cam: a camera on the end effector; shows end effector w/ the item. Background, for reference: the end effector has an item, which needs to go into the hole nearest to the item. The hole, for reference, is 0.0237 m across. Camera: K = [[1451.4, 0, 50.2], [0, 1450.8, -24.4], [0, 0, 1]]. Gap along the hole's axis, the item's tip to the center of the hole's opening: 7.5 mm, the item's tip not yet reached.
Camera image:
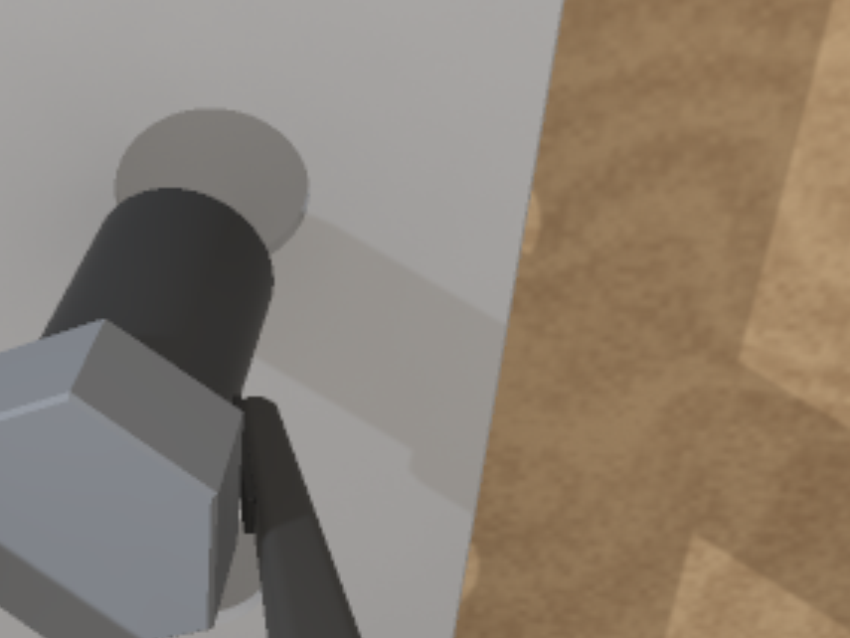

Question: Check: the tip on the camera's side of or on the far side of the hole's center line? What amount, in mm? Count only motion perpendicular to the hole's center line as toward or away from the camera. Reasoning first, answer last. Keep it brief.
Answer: Tip at [182, 268], hole at [211, 191]
Gap along the axis ≈ 7.5 mm
Pushed straight in, it lands at [183, 231]
Its miss has a component of 41.0 px away from the camera
Scale that way ≈ 6.74 px/mm
Offset = 41.0 / 6.74 = 6.1 mm
So: far side, 6.1 mm
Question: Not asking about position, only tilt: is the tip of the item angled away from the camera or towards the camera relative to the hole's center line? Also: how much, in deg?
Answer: away, 4°
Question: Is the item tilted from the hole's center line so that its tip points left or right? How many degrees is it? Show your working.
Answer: Tip at [182, 268]
30 mm back along its center line: [114, 427]
If it were straight, that would be at [178, 450]
The difference has a component of 63.5 px left
At about 9.88 px/mm, that's 63.5 / 9.88 = 6.4 mm
Its back end leans asin(6.4 / 30) = 12° that way, so its tip points right
So: right, 12°
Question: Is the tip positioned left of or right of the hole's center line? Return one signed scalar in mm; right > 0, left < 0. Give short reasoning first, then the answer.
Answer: Tip at [182, 268], hole at [211, 191]
Gap along the axis ≈ 7.5 mm
Pushed straight in, it lands at [183, 231]
Its miss has a component of 27.7 px left
Scale that way ≈ 8.14 px/mm
Offset = 27.7 / 8.14 = 3.4 mm
So: -3.4
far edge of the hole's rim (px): [210, 270]
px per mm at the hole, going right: 8.2
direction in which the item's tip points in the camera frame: [0.31, -0.36, 0.88]
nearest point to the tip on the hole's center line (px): [211, 227]
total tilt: 13°
